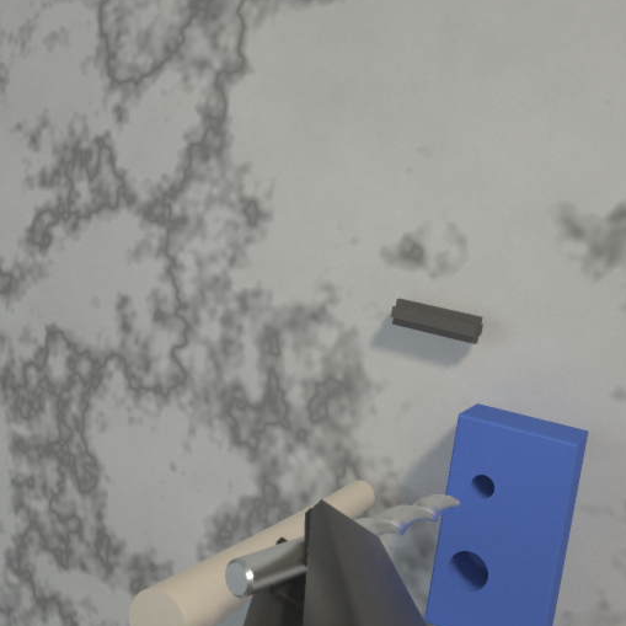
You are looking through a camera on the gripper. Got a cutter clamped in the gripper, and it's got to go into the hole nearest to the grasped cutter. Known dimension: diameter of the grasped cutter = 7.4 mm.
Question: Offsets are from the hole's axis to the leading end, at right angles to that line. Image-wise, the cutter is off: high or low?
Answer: High

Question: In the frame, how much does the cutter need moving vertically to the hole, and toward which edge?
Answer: 3.3 mm, toward the bottom edge

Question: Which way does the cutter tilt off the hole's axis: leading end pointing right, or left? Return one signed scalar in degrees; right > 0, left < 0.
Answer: +9

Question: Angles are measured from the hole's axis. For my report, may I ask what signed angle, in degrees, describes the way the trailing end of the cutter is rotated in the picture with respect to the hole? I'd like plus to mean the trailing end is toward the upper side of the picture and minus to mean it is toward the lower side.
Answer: +5°

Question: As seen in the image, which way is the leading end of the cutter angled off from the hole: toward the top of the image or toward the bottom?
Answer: bottom

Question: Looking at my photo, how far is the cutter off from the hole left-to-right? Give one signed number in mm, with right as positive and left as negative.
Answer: -1.4 mm

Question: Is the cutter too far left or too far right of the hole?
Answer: left
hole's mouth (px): (482,486)
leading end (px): (448,502)
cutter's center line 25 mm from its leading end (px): (405,518)
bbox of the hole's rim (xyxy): [471, 474, 494, 498]
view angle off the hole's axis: 21 deg
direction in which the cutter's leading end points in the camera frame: [0.60, 0.07, 0.80]
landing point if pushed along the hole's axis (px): (478,475)
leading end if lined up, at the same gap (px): (453,515)
